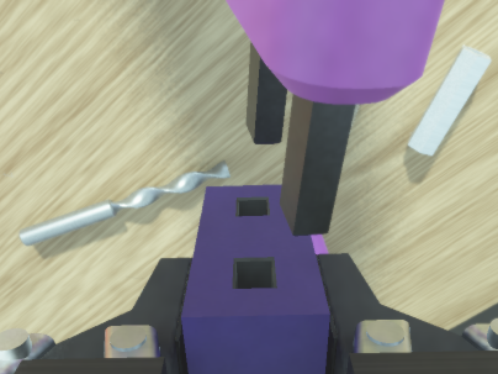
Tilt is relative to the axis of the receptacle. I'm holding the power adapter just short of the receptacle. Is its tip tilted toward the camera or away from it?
Away from the camera.
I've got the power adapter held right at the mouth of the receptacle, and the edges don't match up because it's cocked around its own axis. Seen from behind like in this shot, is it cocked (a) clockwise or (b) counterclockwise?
b
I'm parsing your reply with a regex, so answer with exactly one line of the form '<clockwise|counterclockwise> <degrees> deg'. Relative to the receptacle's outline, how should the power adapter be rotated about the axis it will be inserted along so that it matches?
clockwise 10.6 deg
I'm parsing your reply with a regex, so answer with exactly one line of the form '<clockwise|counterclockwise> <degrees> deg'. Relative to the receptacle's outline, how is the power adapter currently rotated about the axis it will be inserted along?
counterclockwise 10.6 deg
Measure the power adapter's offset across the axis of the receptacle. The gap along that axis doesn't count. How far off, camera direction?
5.5 mm too close to the camera.
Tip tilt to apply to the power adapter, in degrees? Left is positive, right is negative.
-5.2°
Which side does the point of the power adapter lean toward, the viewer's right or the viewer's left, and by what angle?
The viewer's left, 5.2°
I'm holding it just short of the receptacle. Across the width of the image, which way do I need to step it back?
To the left.
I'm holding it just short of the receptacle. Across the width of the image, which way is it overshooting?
To the right.
